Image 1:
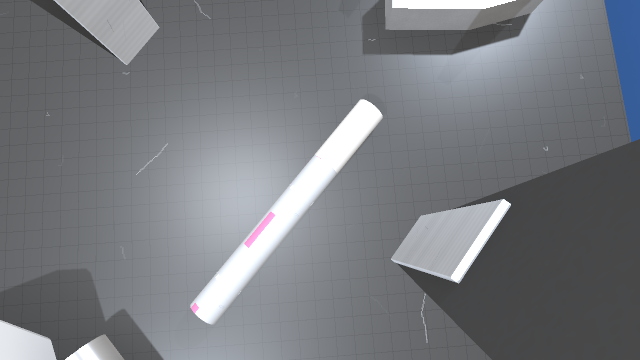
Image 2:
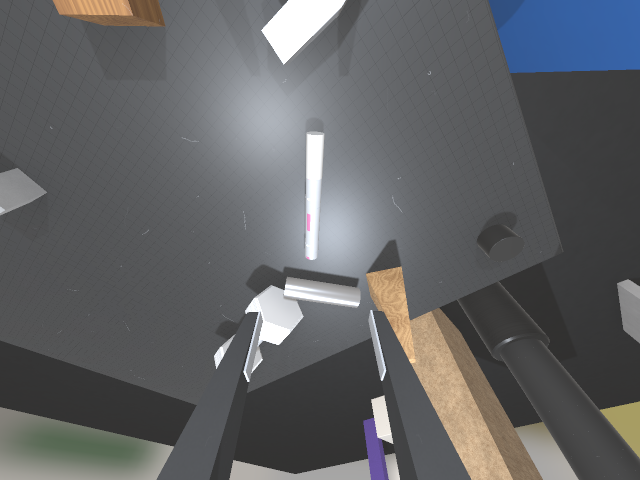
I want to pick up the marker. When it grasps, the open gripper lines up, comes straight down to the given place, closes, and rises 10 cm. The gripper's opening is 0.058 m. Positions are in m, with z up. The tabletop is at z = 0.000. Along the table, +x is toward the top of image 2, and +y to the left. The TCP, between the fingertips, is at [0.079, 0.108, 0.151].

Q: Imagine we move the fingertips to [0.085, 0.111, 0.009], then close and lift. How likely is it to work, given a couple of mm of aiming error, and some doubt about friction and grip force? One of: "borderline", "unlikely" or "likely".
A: borderline
